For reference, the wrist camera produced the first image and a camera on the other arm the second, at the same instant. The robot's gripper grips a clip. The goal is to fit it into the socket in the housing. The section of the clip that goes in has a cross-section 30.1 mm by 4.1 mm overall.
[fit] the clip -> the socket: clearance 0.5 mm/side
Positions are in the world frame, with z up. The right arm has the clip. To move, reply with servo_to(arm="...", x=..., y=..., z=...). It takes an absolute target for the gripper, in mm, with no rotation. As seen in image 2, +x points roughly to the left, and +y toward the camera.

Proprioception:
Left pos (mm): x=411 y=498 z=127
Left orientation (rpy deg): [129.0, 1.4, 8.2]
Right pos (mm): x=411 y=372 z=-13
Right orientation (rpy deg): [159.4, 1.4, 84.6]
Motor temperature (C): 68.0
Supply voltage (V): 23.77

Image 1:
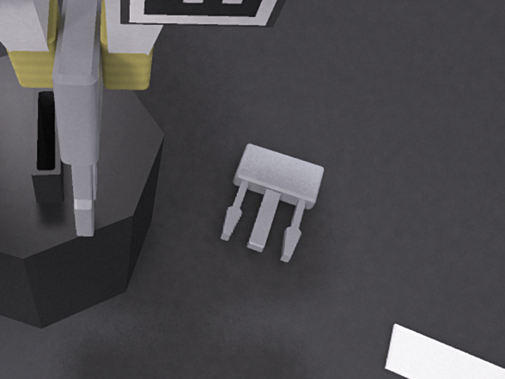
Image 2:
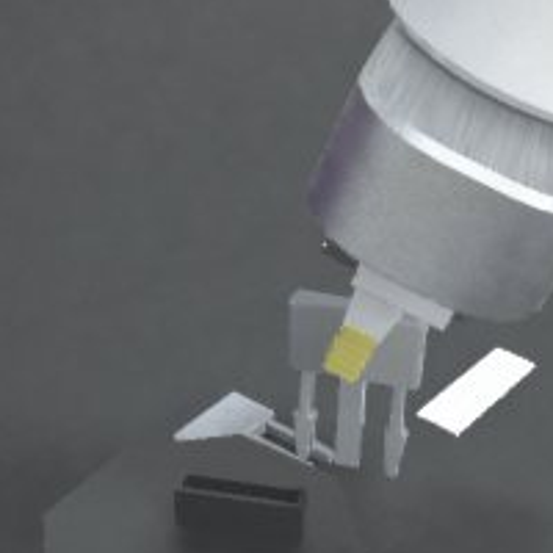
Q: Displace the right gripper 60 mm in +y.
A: servo_to(arm="right", x=411, y=432, z=-13)
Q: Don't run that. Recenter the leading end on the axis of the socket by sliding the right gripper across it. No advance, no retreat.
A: servo_to(arm="right", x=437, y=383, z=-13)
